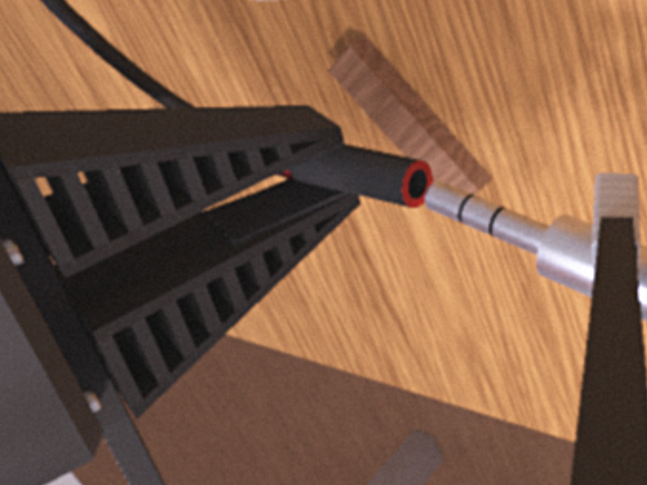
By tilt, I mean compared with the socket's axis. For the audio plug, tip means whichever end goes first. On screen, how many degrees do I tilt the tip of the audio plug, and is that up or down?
8°, down
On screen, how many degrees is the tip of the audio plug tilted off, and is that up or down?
8°, up
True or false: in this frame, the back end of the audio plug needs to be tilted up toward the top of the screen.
True
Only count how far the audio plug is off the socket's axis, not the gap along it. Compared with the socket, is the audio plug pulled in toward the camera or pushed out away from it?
Pulled in
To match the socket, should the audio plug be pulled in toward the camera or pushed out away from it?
Pushed out
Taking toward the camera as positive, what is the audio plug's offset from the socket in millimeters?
1.0 mm
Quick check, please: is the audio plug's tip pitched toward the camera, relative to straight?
Yes
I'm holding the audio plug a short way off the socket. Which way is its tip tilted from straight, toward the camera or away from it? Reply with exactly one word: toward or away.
toward
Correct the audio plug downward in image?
No
